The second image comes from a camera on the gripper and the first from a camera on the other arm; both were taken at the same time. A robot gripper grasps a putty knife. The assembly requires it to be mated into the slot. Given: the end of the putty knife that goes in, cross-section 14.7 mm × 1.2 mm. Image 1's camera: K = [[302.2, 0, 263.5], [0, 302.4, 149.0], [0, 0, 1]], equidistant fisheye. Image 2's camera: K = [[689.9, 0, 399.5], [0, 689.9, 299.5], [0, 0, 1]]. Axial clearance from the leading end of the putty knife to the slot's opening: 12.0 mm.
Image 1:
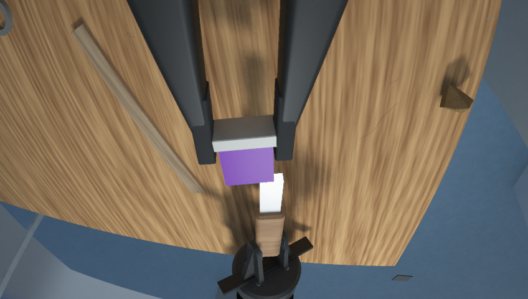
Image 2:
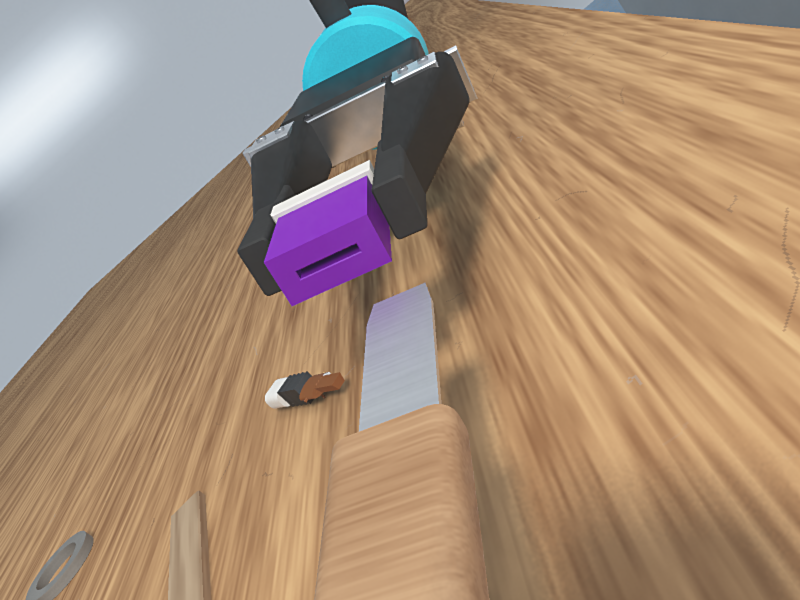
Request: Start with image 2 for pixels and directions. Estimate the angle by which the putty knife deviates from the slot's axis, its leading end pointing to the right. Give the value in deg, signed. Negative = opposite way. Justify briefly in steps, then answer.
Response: Leading end at [399, 294]
50 mm back along its center line: [399, 457]
If it were straight, that would be at [412, 445]
The difference has a component of 12.2 px to the left
At about 6.49 px/mm, that's 12.2 / 6.49 = 1.9 mm
Its tail end leans asin(1.9 / 50) = 2° that way, so its leading end points to the right
So: 2
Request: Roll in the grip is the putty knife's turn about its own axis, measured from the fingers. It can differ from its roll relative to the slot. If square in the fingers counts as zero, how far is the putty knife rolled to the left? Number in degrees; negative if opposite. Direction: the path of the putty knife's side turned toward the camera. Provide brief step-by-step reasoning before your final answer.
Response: Across its leading end, its midline runs from [374, 305] to [425, 283]
Square in the fingers, that would run from [371, 294] to [428, 294]
So it's rolled about 26° to the left
So: 26
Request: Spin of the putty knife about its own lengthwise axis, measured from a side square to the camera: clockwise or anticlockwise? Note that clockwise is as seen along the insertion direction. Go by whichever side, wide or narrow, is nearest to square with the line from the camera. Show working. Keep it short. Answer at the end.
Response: Across its leading end, its midline runs from [374, 305] to [425, 283]
Square to the camera, that would run from [371, 294] to [428, 294]
So it's rolled about 26° anticlockwise
So: Anticlockwise
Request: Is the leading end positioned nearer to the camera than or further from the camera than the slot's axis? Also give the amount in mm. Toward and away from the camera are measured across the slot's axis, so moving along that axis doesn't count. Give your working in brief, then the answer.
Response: Image 2: leading end at [399, 294], slot at [328, 261]
Image 1: leading end at [272, 173], slot at [249, 174]
Let g be the gap along the axis, d the offset away from image 2's camera, and s the offset to the right in image 2
s ≈ 16.1 mm
In image 2 it looks 5.1 mm out along the axis: 0.42 g + 0.9 d - 0.11 s = 5.1
In image 1 it looks 1.0 mm out along the axis: 0.64 g - 0.7 d - 0.33 s = 1.0
Solving: g = 12.1 mm, d = 2.0 mm
So: Further, 2.0 mm
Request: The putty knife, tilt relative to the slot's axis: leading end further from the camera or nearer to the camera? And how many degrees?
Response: Nearer, 3 deg
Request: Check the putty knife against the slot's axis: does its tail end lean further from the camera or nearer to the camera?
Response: Further
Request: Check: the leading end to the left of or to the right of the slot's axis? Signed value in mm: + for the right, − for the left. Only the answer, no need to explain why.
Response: 16.1
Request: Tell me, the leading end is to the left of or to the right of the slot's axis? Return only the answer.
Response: Right
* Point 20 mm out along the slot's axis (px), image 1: [252, 195]
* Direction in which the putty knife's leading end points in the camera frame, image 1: [0.01, -0.68, -0.73]
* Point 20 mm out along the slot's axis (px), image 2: [322, 302]
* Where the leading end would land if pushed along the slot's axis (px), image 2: [397, 270]
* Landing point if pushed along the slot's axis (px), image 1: [271, 160]
